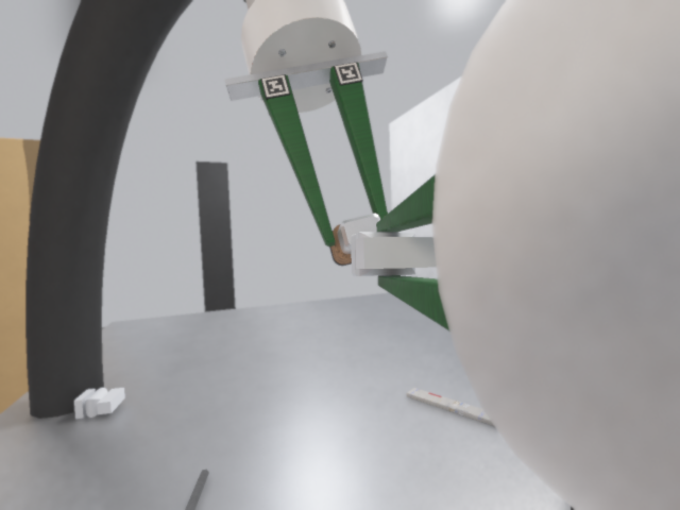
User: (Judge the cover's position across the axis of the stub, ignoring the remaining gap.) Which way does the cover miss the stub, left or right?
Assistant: right

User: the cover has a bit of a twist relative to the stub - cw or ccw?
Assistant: cw

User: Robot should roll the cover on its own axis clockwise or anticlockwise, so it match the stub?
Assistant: anticlockwise

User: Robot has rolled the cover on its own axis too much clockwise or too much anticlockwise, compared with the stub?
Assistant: clockwise

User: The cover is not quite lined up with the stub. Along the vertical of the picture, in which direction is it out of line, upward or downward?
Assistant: Downward

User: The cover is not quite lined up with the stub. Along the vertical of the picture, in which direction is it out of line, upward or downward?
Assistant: Downward

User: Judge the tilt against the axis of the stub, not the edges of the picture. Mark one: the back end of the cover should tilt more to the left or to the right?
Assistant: left

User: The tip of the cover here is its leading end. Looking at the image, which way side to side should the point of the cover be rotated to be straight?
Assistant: Right

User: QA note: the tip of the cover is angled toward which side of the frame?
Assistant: Left

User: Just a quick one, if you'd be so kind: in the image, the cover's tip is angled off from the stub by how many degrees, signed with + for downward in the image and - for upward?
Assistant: -9°

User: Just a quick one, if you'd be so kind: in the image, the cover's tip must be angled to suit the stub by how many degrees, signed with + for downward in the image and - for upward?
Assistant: +9°

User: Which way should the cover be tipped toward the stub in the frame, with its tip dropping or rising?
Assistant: dropping
